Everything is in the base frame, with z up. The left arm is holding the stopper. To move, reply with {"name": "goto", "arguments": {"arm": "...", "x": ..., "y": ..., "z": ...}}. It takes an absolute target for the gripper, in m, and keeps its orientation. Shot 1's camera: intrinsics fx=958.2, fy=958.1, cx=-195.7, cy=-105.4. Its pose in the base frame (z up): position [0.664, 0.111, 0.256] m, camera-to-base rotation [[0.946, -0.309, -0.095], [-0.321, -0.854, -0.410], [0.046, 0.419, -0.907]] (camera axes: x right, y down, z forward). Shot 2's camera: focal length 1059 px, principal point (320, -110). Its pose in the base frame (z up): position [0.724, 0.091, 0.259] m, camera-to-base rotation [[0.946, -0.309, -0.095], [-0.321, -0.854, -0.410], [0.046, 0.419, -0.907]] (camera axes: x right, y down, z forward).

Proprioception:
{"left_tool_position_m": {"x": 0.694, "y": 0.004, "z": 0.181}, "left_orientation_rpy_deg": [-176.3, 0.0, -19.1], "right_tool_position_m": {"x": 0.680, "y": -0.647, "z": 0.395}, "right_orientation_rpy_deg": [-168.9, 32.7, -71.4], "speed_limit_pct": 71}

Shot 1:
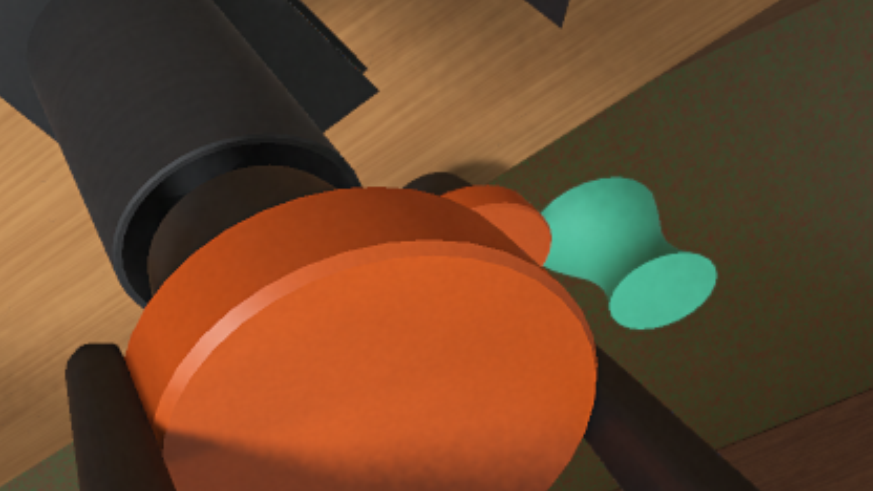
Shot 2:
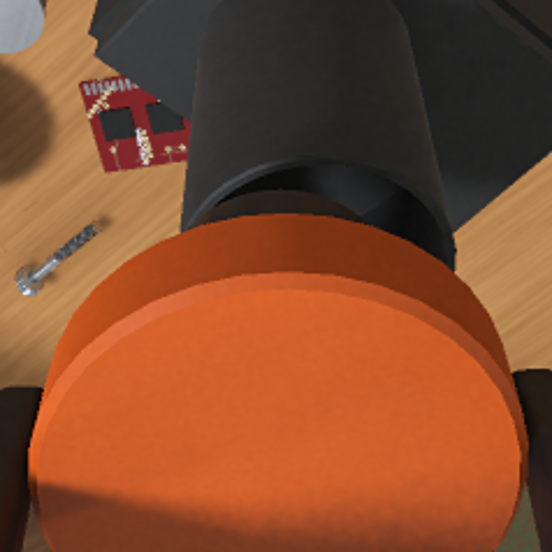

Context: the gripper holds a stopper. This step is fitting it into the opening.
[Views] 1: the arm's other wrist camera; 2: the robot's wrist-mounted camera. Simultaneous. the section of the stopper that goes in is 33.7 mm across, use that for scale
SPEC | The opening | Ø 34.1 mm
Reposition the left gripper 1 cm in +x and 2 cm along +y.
{"name": "goto", "arguments": {"arm": "left", "x": 0.704, "y": 0.024, "z": 0.181}}

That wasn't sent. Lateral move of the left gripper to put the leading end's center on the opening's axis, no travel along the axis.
{"name": "goto", "arguments": {"arm": "left", "x": 0.696, "y": -0.005, "z": 0.181}}
